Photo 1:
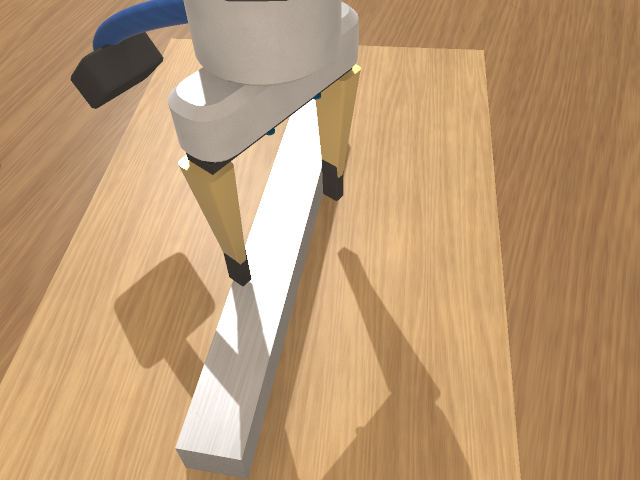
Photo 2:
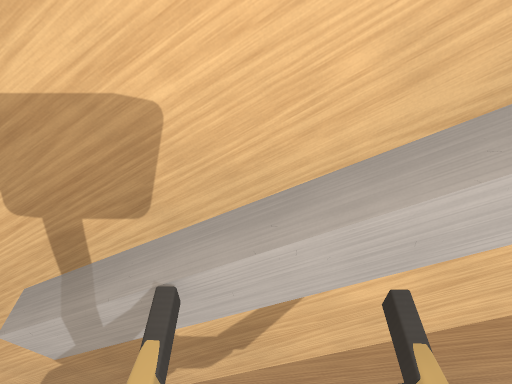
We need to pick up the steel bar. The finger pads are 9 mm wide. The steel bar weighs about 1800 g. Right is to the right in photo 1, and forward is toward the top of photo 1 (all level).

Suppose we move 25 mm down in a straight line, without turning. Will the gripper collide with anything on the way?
Yes
